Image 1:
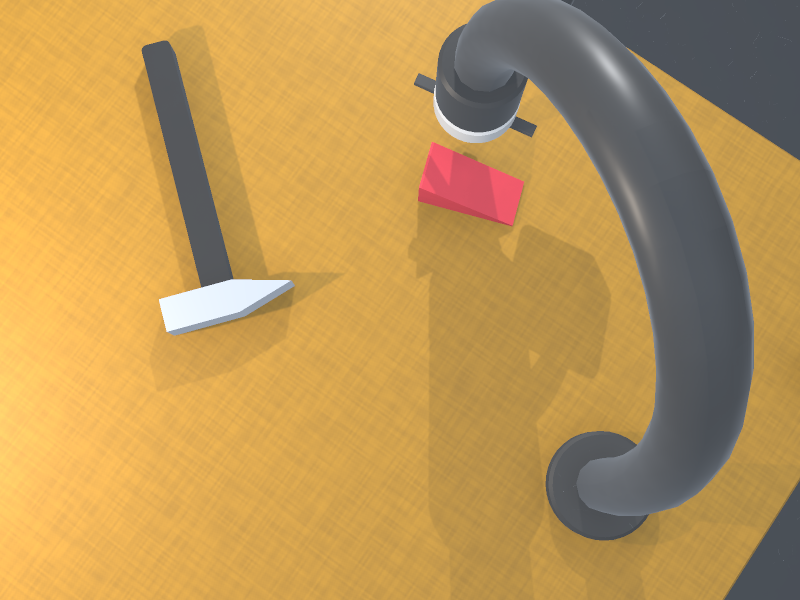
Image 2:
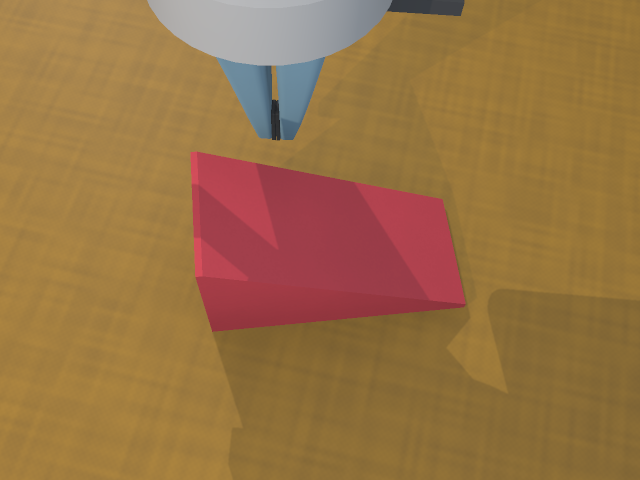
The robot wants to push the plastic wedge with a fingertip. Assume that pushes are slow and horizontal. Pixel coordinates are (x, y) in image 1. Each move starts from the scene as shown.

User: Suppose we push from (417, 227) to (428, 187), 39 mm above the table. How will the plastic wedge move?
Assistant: It slides, and turns clockwise by about 10° (seen from above).

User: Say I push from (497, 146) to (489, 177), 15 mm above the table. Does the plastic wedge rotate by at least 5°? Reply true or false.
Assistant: true

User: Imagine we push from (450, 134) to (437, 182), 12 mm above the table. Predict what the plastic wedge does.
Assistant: It slides, and turns counterclockwise by about 30° (seen from above).

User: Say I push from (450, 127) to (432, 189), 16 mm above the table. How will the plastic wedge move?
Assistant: It slides, and turns counterclockwise by about 35° (seen from above).

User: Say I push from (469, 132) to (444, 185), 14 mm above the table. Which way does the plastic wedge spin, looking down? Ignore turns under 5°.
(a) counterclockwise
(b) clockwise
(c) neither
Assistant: a

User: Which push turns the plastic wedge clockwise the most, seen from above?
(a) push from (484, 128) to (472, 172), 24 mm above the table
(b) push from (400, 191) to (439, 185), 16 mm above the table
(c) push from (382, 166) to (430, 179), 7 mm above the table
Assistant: (a)

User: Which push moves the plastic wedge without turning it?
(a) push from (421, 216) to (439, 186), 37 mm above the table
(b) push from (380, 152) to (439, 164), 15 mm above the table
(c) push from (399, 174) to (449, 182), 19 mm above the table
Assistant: (c)
